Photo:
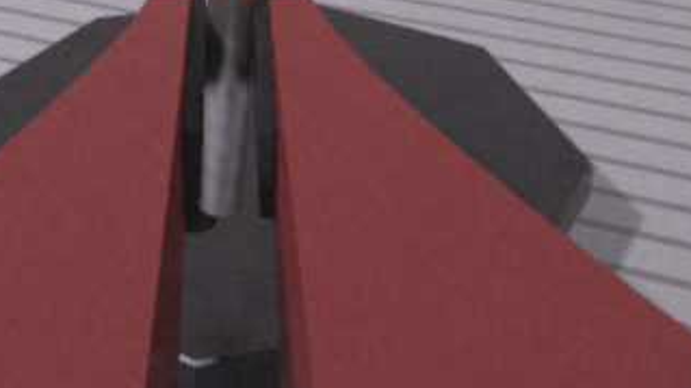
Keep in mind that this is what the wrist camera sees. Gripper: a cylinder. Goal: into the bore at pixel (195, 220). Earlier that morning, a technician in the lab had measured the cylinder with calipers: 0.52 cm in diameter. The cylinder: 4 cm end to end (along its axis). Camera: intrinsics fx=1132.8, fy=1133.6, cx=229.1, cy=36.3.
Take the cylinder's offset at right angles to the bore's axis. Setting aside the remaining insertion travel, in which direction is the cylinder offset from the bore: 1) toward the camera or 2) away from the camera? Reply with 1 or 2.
1
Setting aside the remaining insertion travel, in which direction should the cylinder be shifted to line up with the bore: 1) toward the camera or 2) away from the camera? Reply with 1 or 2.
2
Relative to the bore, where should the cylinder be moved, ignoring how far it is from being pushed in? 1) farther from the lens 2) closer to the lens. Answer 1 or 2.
1
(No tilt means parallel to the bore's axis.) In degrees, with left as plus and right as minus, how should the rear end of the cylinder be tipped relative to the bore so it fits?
+2.8°
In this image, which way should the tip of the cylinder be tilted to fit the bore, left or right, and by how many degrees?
Right, 2.8 degrees
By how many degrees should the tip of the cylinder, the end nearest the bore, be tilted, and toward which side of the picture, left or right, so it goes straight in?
2.8° to the right
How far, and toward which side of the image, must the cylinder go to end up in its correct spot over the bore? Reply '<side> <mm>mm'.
left 3.1mm
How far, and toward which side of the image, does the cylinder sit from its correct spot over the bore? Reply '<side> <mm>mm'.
right 3.1mm
